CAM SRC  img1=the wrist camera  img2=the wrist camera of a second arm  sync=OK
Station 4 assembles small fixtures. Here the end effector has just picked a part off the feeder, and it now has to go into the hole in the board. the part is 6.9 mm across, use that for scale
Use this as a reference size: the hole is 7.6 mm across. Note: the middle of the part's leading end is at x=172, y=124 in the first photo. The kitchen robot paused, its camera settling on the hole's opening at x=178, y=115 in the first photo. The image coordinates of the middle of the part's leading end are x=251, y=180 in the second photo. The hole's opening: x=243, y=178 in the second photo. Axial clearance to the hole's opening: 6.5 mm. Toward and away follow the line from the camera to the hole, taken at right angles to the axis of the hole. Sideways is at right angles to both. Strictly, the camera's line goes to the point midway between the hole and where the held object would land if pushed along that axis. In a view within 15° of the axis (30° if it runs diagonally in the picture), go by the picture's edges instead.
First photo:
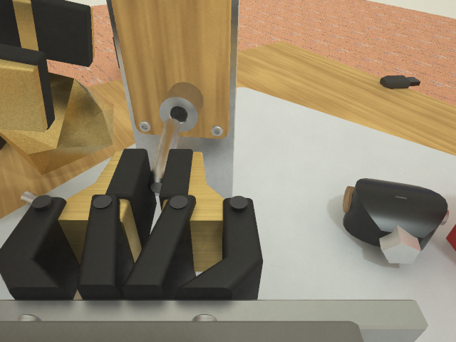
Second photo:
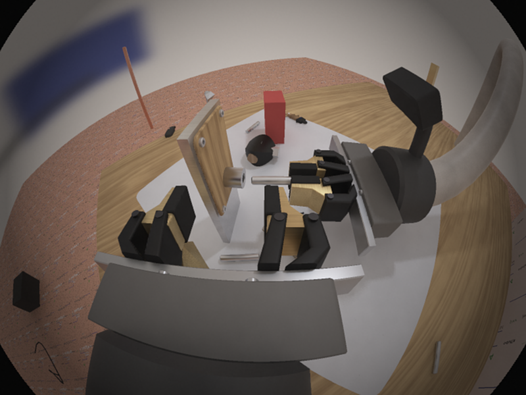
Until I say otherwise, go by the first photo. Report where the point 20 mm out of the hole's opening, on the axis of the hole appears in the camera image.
x=167, y=141

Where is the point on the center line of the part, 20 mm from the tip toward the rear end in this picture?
x=166, y=153

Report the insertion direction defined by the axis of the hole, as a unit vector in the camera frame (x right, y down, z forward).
[0.10, -0.63, 0.77]

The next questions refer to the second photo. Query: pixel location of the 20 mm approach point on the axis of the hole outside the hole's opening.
x=268, y=180

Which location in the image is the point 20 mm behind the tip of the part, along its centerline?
x=276, y=180

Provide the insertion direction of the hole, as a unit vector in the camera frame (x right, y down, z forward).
[-0.99, -0.09, 0.12]

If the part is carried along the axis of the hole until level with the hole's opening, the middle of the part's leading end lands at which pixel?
x=243, y=179

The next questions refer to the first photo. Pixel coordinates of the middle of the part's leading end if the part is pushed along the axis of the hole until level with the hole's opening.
x=176, y=116

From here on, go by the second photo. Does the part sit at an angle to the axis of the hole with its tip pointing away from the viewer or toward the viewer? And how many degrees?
5° toward

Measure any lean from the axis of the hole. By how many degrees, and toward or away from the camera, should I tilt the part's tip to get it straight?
5 degrees, away from the camera.
